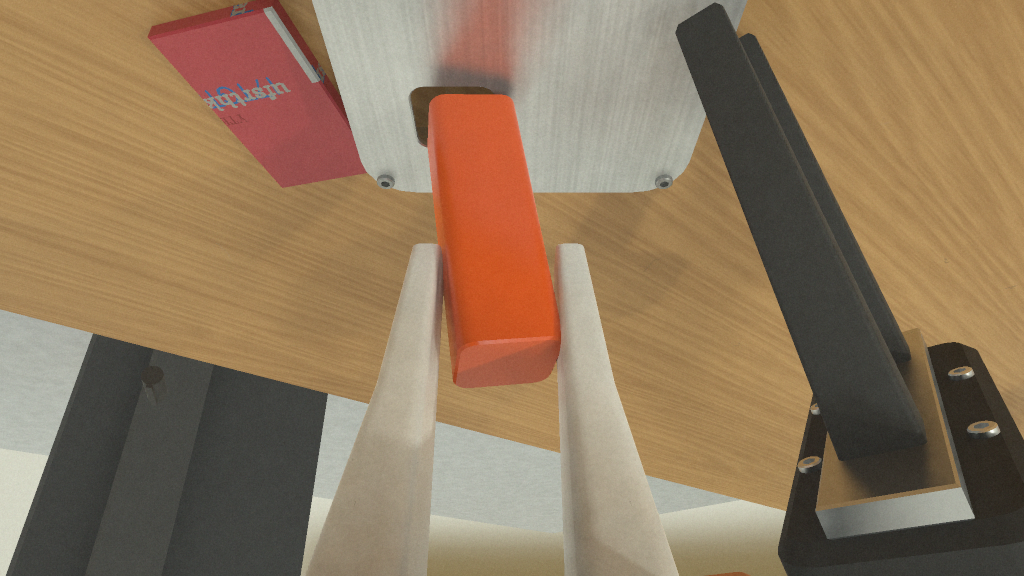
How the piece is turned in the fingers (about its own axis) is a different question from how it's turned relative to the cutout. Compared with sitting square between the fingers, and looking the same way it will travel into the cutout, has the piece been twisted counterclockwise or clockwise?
clockwise

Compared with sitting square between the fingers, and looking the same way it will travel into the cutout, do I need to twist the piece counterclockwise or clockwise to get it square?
counterclockwise

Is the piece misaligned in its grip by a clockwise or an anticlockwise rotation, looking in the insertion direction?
Clockwise

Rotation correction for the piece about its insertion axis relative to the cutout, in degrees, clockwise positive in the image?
-8

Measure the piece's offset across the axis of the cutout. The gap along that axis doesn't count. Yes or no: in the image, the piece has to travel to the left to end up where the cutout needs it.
Yes

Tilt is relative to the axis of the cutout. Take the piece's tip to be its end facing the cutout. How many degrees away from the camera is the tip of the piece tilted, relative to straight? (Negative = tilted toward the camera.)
2°

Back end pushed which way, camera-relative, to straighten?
Away from the camera.

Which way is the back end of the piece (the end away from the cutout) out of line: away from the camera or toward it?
Toward it

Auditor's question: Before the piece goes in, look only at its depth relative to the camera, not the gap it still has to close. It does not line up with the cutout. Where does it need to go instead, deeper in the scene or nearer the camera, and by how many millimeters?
Deeper in the scene, 2.5 mm

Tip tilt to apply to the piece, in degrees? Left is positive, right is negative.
-8°

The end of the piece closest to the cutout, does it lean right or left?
It leans left.
